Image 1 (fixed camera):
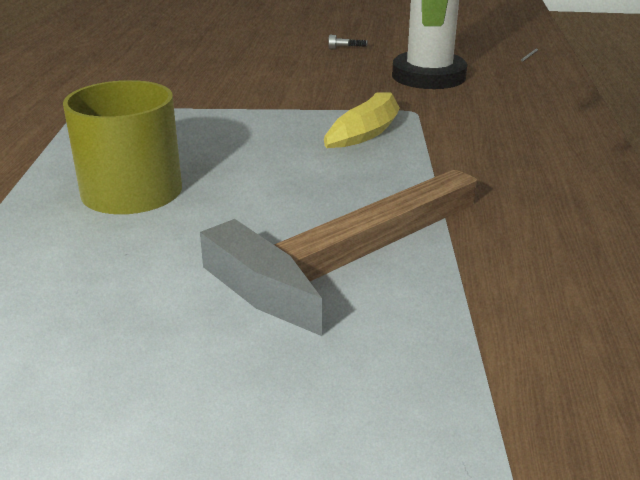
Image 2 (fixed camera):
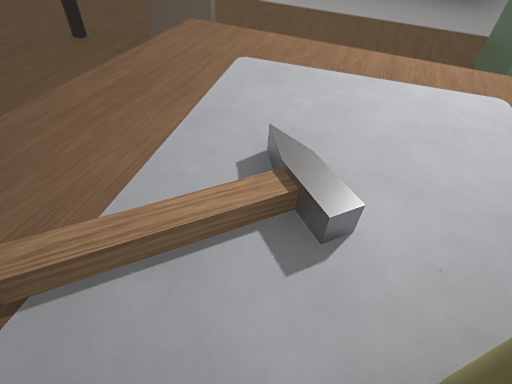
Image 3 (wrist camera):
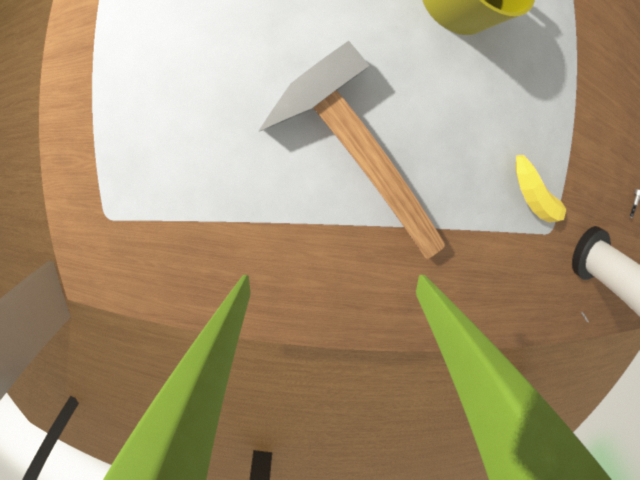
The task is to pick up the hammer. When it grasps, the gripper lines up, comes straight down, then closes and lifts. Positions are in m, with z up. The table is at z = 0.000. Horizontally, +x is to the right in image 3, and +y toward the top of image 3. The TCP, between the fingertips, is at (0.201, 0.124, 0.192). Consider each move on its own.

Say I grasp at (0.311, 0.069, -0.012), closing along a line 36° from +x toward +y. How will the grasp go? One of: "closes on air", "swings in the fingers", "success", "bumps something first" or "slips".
bumps something first

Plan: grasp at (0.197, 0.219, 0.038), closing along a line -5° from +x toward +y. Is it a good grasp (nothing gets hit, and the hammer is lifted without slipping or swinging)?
No.
